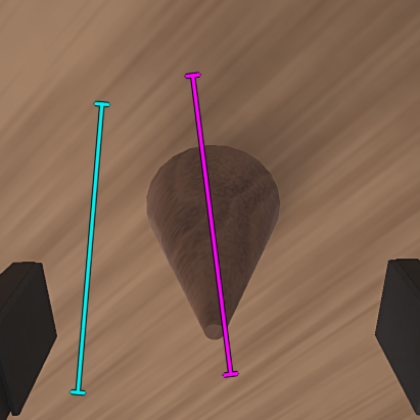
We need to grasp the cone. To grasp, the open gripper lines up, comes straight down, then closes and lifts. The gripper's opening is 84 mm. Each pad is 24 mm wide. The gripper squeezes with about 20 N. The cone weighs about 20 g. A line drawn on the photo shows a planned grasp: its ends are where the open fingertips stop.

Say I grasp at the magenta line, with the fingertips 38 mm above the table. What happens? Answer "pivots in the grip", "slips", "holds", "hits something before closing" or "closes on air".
holds
